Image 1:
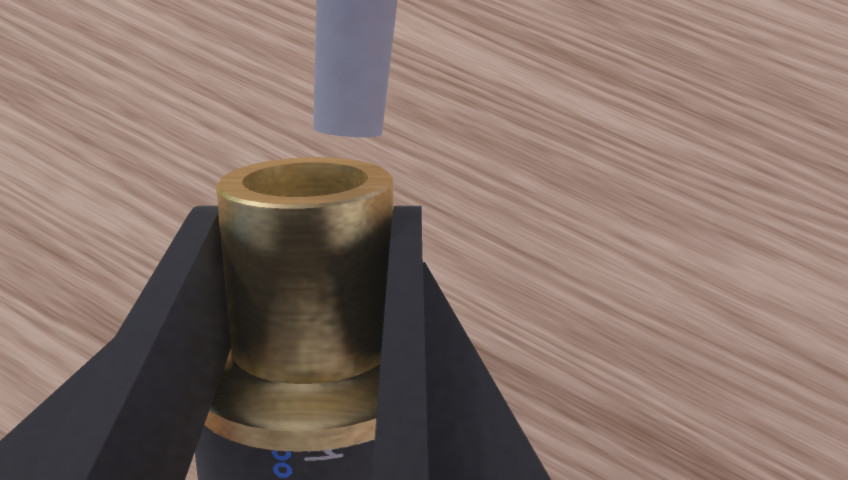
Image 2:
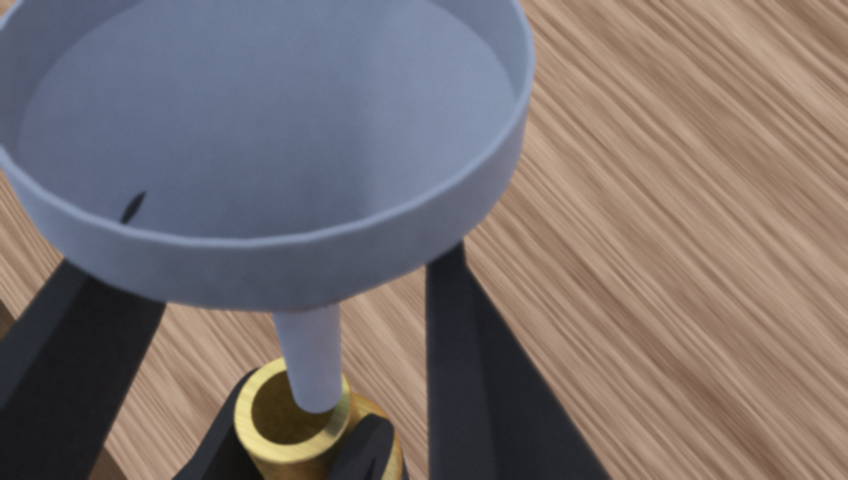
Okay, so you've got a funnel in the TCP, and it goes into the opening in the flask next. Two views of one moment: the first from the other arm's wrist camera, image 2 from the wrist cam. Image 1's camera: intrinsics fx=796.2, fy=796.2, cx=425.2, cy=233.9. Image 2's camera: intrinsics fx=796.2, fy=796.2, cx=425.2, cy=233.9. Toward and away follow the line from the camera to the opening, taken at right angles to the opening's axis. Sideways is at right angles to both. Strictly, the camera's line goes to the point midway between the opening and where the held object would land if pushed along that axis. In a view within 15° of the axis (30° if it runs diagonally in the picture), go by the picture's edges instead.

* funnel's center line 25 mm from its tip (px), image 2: (307, 317)
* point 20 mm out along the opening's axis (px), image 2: (268, 354)
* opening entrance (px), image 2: (292, 405)
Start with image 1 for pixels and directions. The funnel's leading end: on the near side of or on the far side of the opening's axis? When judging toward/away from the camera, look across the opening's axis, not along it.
far side
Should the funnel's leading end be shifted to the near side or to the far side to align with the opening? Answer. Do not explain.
near side
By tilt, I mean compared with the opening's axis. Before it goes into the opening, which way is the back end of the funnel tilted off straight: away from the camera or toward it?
The back end is tilted 4° away from the camera.
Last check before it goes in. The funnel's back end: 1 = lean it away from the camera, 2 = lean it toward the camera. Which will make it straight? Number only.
2
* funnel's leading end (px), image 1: (347, 131)
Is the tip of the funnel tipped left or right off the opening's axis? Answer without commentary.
left
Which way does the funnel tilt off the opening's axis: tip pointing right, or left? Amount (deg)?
6 deg left
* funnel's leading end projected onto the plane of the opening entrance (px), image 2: (323, 404)
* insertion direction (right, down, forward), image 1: [0.00, 0.94, 0.34]
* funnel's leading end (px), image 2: (318, 390)
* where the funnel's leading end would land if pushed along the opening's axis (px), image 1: (349, 173)
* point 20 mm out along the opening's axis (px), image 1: (297, 27)
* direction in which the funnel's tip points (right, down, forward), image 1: [-0.10, 0.96, 0.27]
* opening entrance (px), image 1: (305, 178)
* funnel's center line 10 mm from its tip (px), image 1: (353, 56)
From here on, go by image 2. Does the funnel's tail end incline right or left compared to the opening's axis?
right
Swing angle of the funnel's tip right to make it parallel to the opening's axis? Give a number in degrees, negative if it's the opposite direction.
7
